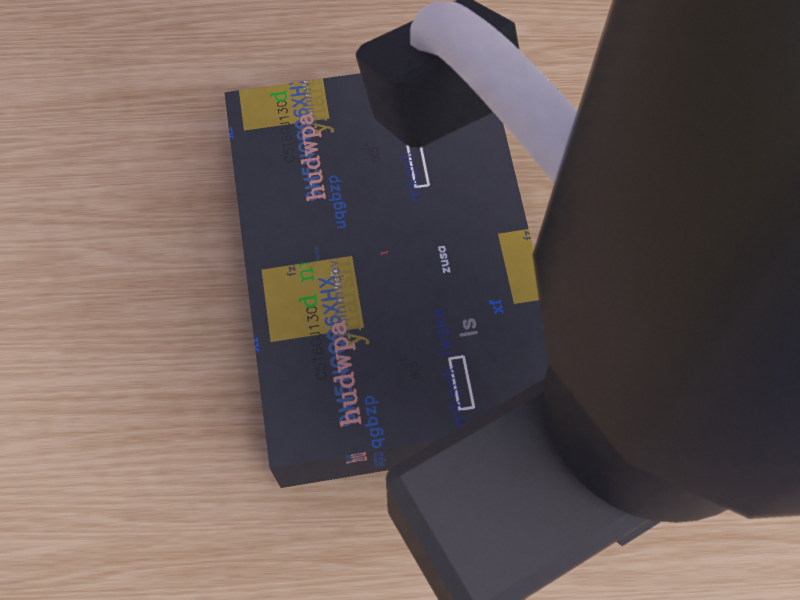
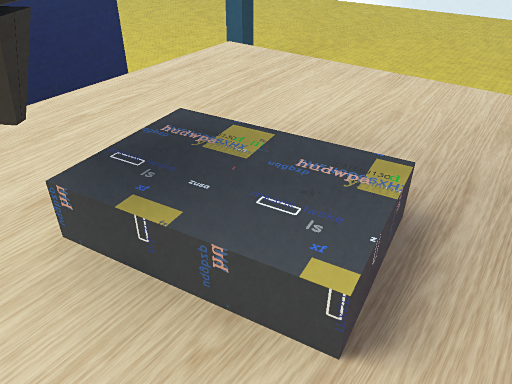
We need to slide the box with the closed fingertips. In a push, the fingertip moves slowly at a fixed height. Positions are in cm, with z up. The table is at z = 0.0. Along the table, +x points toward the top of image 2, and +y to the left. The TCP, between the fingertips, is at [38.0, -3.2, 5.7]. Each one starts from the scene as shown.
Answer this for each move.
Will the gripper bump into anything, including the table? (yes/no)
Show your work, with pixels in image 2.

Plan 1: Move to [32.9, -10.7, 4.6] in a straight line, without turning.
Path of the gripper's tip: [8, 122] to [135, 196]
Height above the table: 5.7 cm to 4.6 cm
Nothing is in the way.
Answer: no

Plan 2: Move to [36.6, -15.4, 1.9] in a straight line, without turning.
Path of the gripper's tip: [8, 122] to [247, 200]
Height above the table: 5.7 cm to 1.9 cm
After 7.3 cm, a finger hits the box at [158, 168].
Answer: yes

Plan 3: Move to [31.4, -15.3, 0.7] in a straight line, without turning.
Path of the gripper's tip: [8, 122] to [243, 288]
Height above the table: 5.7 cm to 0.7 cm
After 6.3 cm, a finger hits the box at [113, 189].
Answer: yes

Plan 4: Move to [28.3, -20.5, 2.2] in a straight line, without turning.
Path of the gripper's tip: [8, 122] to [383, 321]
Height above the table: 5.7 cm to 2.2 cm
After 12.6 cm, a finger hits the box at [225, 231].
Answer: yes
